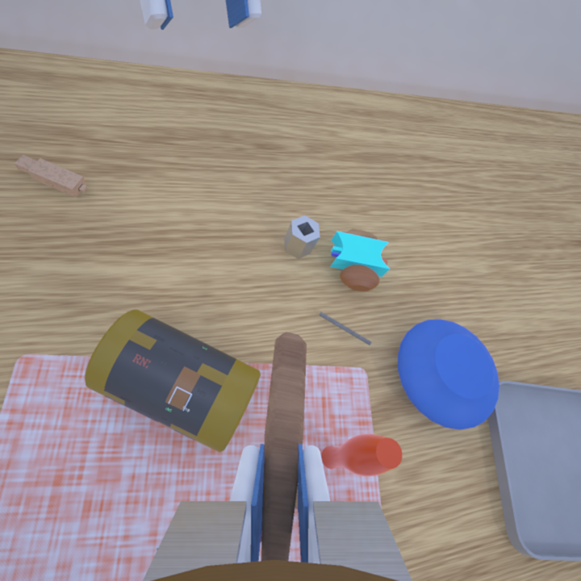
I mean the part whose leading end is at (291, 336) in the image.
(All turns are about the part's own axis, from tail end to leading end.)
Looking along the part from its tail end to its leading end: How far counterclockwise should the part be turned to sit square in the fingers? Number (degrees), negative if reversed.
15

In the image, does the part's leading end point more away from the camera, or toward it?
away

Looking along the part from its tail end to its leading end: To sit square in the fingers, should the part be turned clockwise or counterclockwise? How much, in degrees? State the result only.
counterclockwise, 15°
